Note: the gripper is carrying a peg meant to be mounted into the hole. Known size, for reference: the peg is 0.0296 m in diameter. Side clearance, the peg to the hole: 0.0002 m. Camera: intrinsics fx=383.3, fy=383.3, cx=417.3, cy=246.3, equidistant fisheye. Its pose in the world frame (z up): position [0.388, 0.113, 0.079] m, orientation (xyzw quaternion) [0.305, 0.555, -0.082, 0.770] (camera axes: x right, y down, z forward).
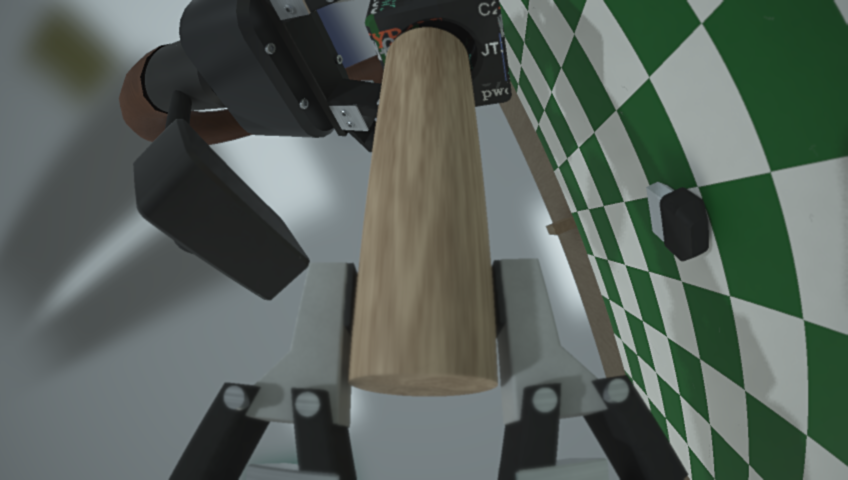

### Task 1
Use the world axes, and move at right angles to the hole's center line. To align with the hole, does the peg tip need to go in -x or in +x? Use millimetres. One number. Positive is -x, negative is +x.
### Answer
-0.9
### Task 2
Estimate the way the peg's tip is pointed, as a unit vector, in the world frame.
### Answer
[0.00, -0.97, -0.25]
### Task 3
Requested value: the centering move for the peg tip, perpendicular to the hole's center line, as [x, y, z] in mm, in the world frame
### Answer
[0.9, 0.8, -3.4]
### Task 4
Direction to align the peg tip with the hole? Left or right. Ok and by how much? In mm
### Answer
3.6 mm right
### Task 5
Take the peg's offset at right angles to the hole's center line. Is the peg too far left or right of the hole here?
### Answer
left
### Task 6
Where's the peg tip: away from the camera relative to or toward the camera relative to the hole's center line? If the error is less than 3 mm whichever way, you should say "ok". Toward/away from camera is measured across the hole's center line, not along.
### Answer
ok
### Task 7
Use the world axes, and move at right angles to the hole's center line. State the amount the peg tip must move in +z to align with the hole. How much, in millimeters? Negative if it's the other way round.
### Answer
-3.4
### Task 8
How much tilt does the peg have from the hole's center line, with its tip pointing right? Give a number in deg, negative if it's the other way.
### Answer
1
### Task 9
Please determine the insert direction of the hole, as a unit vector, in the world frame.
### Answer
[0.00, -0.97, -0.23]
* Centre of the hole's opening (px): [436, 58]
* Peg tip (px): [427, 62]
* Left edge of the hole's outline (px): [395, 60]
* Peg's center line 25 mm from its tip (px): [426, 105]
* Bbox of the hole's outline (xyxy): [395, 22, 478, 90]
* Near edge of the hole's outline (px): [435, 22]
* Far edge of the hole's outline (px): [438, 90]
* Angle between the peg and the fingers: 2°
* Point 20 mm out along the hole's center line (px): [438, 90]
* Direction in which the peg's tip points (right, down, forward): [0.02, -0.87, 0.50]
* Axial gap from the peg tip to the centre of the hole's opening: 2.6 mm
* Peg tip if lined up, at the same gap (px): [437, 62]
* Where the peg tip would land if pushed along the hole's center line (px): [427, 59]
